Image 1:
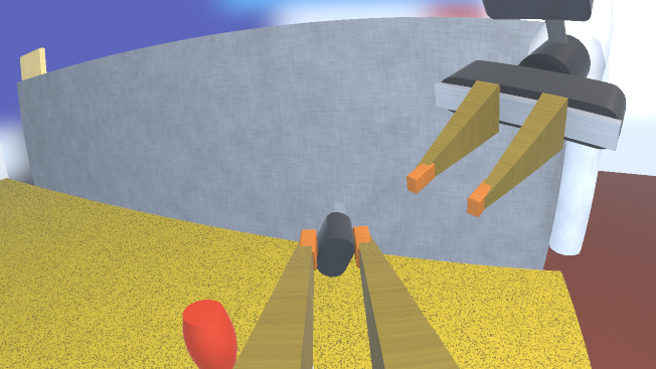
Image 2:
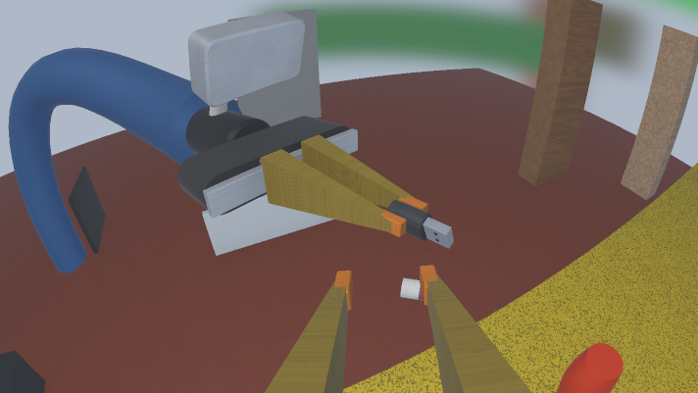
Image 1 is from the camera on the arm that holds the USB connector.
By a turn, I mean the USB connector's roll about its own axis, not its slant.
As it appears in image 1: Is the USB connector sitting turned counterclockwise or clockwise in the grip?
Clockwise
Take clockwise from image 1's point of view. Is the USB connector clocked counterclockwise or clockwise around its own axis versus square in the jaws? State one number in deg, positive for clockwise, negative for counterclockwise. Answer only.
+26
